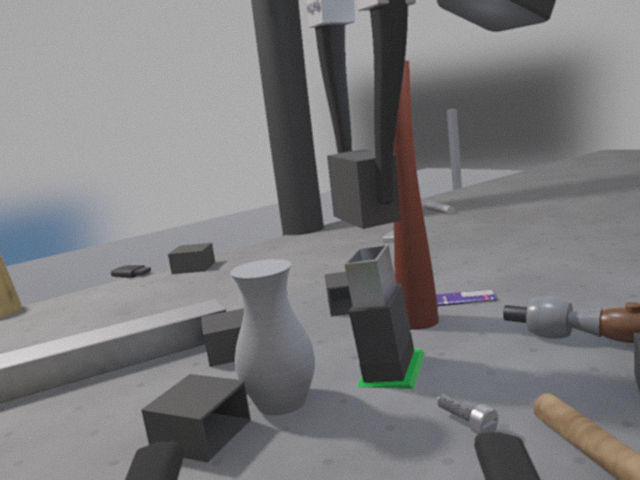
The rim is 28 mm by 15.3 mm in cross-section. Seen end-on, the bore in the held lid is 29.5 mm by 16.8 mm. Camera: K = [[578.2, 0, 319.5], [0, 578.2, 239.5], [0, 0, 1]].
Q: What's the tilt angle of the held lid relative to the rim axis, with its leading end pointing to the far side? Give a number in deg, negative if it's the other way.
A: +4
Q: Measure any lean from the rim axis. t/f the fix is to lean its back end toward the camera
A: false
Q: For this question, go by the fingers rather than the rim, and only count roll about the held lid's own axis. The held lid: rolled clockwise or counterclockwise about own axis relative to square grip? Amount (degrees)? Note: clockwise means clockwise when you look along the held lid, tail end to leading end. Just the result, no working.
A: 0°
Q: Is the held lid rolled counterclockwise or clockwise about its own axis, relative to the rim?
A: counterclockwise
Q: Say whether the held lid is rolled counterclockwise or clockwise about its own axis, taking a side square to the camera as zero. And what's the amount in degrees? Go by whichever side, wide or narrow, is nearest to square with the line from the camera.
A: counterclockwise, 26°
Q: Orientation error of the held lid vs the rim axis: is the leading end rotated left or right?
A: left
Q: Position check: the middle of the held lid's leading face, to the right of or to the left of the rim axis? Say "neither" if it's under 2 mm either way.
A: right
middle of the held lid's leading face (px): [365, 218]
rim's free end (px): [367, 253]
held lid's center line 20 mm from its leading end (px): [361, 177]
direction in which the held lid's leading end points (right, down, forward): [0.11, 0.96, 0.27]
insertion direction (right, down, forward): [0.21, 0.96, 0.20]
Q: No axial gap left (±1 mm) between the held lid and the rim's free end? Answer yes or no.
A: no
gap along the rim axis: 16.4 mm
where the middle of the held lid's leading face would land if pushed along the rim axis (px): [372, 252]
